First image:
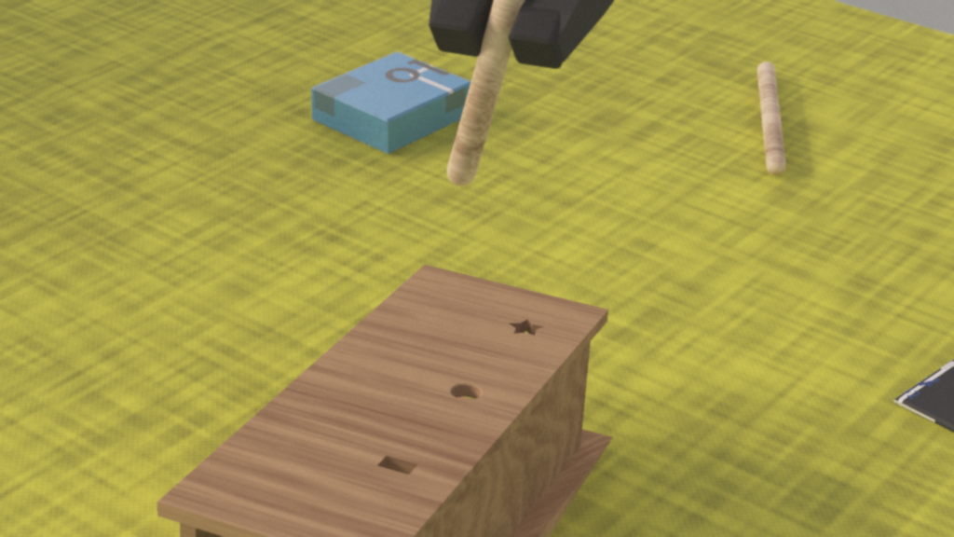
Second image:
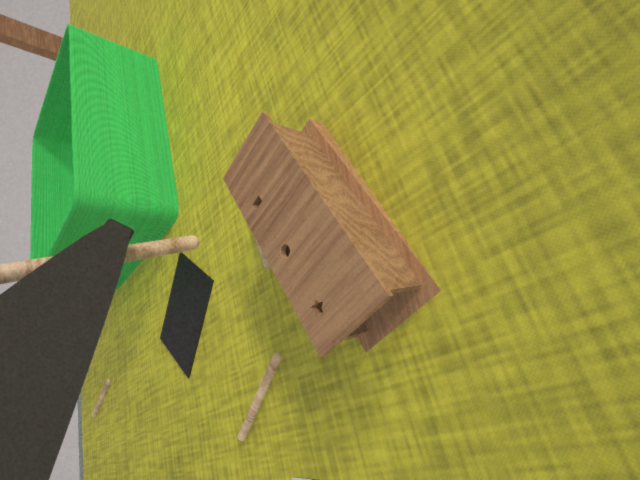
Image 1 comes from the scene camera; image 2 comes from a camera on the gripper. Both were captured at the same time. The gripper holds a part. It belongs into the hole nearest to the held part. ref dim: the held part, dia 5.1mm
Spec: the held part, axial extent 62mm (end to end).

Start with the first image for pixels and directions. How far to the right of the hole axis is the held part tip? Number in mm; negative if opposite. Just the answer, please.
-3.6
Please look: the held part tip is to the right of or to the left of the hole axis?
left
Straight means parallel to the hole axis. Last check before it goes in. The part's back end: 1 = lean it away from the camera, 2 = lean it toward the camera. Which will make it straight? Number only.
1
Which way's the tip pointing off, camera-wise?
Away from the camera.
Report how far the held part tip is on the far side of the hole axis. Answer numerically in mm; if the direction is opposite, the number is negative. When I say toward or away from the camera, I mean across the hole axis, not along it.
-0.5
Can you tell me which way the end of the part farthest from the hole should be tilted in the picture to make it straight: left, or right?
Left
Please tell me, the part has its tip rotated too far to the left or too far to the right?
Too far to the left.
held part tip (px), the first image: (458, 183)
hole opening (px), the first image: (466, 391)
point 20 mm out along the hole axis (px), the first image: (472, 293)
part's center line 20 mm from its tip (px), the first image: (487, 78)
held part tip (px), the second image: (198, 241)
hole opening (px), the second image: (285, 251)
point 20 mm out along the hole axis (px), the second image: (246, 251)
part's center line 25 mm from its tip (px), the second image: (120, 254)
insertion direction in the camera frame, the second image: [0.68, 0.01, 0.73]
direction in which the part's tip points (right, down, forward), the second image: [0.75, -0.16, 0.64]
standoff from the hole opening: 41.1 mm
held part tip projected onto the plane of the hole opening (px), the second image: (286, 242)
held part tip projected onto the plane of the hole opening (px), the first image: (446, 391)
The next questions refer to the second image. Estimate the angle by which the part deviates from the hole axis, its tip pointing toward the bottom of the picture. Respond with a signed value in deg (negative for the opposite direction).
-9.5
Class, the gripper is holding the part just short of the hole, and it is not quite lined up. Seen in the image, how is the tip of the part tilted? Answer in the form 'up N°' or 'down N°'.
up 9.5°
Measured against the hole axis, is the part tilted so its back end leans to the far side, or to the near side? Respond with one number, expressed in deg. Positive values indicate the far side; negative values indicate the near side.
6.7
